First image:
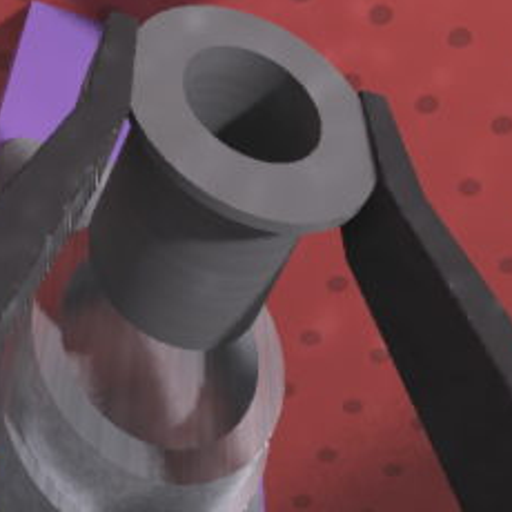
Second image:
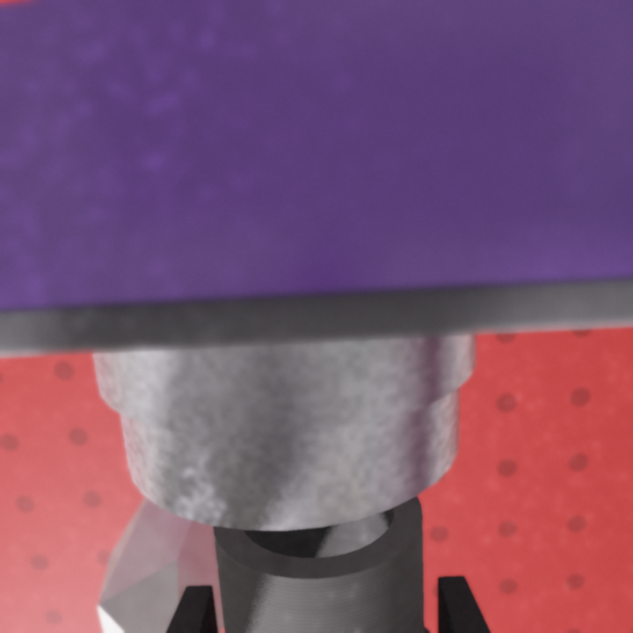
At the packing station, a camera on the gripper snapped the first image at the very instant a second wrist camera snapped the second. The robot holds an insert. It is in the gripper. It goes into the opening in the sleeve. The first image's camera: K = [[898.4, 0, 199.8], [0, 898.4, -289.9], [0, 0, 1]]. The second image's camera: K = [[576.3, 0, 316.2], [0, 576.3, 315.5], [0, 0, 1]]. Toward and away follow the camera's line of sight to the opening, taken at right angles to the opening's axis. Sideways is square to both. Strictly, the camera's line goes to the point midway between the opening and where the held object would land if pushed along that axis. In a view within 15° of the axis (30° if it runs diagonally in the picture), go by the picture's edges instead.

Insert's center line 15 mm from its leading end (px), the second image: (322, 594)
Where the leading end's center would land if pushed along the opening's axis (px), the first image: (148, 314)
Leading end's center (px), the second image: (317, 508)
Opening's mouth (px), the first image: (161, 332)
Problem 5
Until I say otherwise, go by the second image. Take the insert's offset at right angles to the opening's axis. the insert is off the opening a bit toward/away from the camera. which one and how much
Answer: away, 3 mm
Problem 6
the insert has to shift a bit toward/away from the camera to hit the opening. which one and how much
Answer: toward, 3 mm
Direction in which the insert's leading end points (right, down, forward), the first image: [-0.35, 0.88, 0.31]
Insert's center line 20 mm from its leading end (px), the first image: (220, 166)
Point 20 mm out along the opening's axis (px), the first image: (202, 246)
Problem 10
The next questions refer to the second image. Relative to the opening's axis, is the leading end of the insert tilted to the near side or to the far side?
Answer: Far side
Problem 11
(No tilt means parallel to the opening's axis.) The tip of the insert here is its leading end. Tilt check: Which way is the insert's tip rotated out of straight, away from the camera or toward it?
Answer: The tip is rotated 2° away from the camera.
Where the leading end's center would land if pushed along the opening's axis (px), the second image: (311, 422)
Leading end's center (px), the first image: (177, 253)
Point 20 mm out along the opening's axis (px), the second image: (303, 553)
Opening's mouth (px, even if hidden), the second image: (294, 431)
